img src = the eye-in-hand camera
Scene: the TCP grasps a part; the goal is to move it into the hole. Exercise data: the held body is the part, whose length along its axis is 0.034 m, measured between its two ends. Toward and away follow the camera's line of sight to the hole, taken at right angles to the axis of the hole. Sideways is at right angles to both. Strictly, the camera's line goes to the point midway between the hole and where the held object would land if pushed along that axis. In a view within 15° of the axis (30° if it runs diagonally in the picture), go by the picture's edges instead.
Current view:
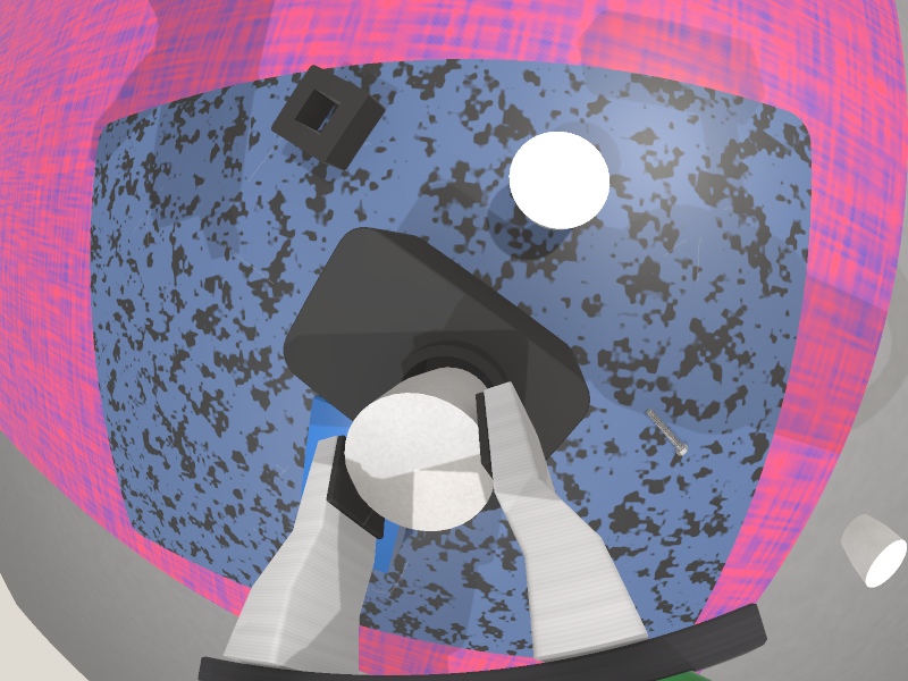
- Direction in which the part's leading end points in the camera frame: [0.18, -0.19, 0.97]
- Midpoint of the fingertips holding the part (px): (426, 441)
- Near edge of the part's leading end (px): (471, 373)
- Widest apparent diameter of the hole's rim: 106 px
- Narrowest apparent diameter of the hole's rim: 97 px

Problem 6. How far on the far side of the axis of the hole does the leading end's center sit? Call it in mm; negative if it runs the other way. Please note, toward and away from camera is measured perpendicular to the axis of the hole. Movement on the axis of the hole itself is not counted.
-2

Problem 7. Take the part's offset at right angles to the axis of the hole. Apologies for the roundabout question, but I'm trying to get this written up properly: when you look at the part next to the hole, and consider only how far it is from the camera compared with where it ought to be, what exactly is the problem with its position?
It's too close to the camera
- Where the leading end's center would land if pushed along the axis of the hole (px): (453, 405)
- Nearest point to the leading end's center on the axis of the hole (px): (444, 412)
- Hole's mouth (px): (446, 408)
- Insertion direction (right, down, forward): [0.17, -0.20, 0.97]
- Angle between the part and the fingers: 31°
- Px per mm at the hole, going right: 3.6
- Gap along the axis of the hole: 3 mm
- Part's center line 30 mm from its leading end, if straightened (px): (421, 459)
